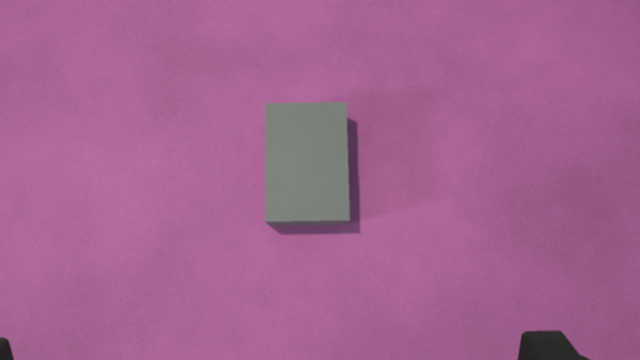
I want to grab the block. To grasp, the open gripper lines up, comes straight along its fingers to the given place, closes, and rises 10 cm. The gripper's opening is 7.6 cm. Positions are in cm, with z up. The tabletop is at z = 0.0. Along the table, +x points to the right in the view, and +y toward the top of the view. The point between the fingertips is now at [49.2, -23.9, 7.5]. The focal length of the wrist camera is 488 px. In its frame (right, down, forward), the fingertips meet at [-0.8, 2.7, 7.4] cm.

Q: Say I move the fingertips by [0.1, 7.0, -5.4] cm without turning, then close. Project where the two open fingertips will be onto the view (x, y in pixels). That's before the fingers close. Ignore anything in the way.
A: [161, 69] and [425, 67]

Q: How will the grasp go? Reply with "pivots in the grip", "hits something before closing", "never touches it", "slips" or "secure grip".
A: never touches it

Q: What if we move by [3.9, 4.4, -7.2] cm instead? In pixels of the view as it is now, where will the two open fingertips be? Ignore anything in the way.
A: [296, 171] and [538, 168]

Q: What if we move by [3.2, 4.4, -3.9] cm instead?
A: [263, 144] and [569, 141]

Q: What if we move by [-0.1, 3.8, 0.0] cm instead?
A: [35, 116] and [493, 112]
